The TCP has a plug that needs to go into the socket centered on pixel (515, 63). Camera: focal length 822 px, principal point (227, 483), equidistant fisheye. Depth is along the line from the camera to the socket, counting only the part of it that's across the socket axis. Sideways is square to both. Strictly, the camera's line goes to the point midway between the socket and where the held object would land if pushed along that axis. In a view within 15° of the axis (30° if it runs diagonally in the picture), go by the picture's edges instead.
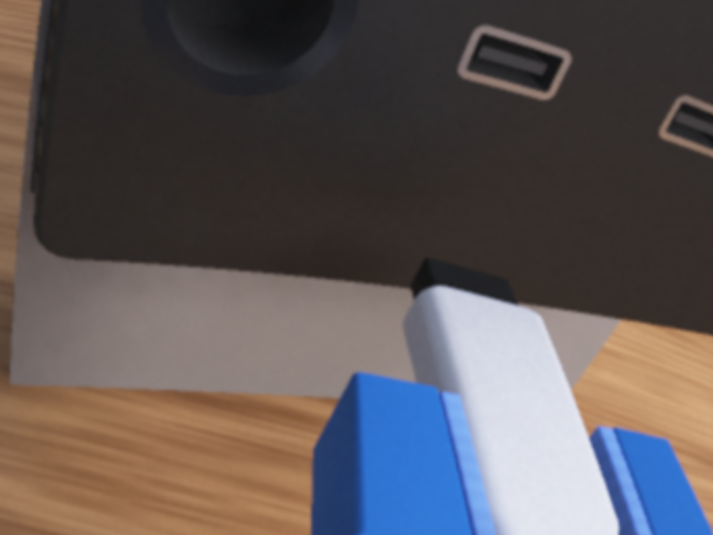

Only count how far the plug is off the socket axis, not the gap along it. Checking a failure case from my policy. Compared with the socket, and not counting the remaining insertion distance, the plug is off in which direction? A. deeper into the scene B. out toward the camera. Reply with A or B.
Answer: A
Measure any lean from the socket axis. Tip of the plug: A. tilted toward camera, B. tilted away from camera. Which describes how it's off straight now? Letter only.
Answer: B
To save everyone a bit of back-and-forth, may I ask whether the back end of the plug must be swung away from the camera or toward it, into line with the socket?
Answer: Away
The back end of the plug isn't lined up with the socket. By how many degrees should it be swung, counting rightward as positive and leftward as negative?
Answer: +5°
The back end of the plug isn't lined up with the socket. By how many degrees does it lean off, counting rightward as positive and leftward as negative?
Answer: -5°
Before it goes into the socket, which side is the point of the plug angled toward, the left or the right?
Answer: It's angled toward the right.
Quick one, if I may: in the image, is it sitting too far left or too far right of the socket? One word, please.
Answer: left
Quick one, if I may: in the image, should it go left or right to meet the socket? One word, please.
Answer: right
